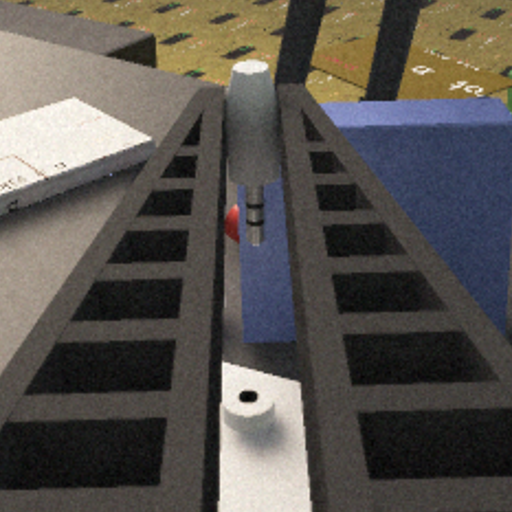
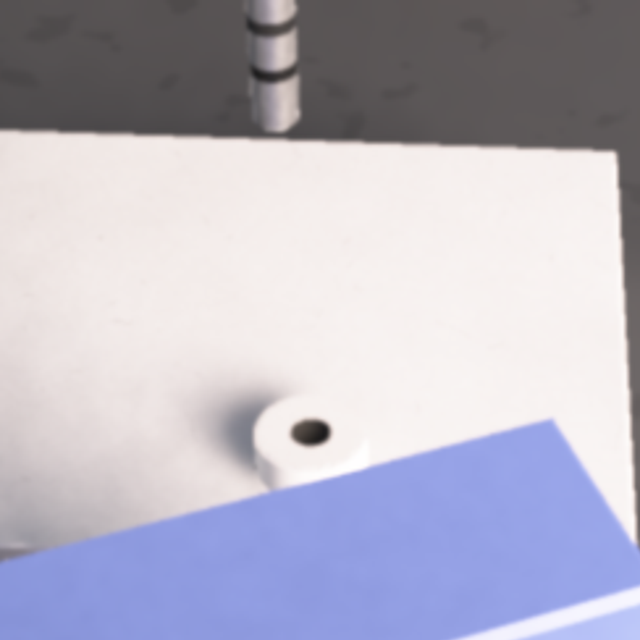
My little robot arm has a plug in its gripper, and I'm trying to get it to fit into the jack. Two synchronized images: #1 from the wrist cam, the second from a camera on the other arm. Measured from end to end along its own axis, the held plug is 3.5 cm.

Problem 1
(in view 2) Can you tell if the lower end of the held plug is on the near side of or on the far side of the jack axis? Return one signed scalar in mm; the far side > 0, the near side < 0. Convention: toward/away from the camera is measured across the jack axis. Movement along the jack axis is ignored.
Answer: -3
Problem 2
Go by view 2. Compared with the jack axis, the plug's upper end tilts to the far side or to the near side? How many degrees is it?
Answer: 0 degrees
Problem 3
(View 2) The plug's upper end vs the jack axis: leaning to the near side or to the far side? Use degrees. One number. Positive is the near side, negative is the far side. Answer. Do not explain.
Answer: 0
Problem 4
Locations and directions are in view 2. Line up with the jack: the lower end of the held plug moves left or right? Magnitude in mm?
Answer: Right, 2 mm
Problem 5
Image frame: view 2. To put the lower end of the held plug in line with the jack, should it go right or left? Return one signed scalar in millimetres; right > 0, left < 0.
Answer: 2
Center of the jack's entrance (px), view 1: (248, 396)
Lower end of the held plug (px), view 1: (256, 241)
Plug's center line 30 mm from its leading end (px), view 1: (251, 93)
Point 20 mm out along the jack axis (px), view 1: (245, 310)
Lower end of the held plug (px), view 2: (275, 122)
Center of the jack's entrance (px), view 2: (310, 432)
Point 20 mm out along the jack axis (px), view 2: (304, 251)
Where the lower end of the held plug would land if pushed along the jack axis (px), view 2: (292, 452)
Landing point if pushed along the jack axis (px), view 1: (261, 389)
